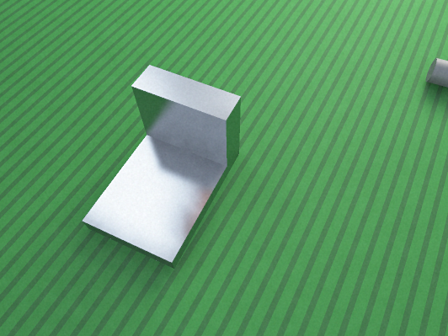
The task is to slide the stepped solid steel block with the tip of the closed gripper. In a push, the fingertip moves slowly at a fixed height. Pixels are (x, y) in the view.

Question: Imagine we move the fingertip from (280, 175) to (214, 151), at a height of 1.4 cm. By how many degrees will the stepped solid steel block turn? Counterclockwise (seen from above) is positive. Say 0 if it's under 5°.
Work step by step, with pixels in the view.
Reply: In the view, it goes mostly left.
The center of mass is at (177, 153).
The push's line passes above the center of mass.
Pushing left, above the center of mass, turns it counterclockwise.
Answer: 10
